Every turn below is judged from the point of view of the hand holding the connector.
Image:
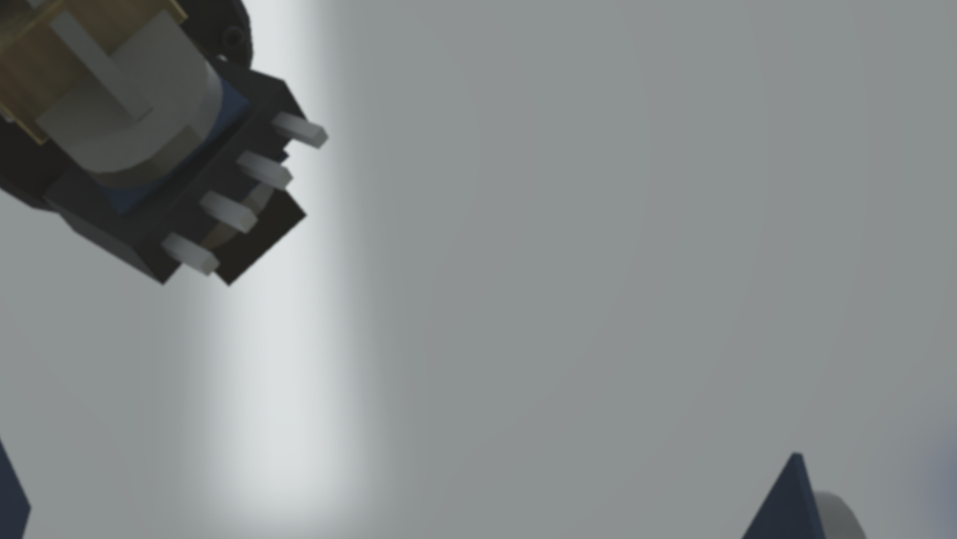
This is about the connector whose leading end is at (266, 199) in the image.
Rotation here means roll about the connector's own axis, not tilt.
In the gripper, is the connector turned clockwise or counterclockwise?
Counterclockwise
